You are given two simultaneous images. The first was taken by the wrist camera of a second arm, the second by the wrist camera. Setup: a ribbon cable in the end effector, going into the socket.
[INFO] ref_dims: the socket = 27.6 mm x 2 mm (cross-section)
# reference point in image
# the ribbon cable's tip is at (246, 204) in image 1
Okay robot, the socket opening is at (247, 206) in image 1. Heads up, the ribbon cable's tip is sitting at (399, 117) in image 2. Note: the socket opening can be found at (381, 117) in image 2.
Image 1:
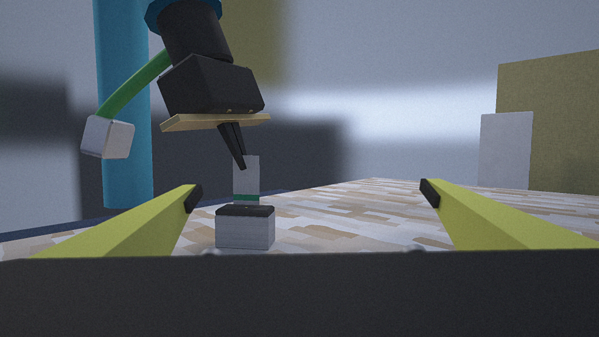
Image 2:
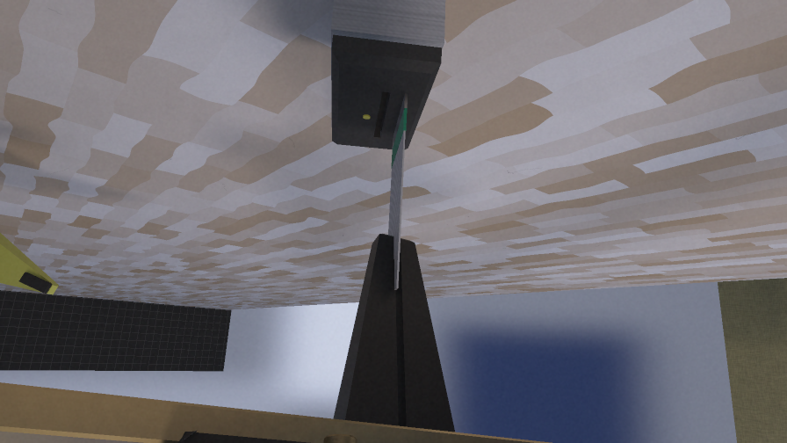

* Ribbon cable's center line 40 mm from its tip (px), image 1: (246, 163)
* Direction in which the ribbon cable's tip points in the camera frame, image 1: [-0.01, 1.00, 0.08]
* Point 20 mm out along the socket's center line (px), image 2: (377, 185)
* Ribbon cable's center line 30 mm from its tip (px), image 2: (394, 223)
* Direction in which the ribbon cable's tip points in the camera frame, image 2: [0.05, -0.97, 0.25]
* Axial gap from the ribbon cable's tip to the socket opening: 1.0 mm
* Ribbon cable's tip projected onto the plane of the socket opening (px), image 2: (399, 114)
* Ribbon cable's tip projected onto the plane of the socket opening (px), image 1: (246, 205)

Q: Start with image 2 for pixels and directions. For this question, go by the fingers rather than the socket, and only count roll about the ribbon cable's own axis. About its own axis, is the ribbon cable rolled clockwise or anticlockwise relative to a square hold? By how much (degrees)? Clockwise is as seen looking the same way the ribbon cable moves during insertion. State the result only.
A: Anticlockwise, 15.9 deg

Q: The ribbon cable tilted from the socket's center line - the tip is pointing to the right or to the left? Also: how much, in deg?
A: 0.0 deg

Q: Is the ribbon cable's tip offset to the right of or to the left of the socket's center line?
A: Right

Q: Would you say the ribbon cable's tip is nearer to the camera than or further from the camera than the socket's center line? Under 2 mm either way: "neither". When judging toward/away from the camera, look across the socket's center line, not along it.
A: Nearer

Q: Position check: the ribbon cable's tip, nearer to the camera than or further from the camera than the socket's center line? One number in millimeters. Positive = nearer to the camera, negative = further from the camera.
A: 2.7
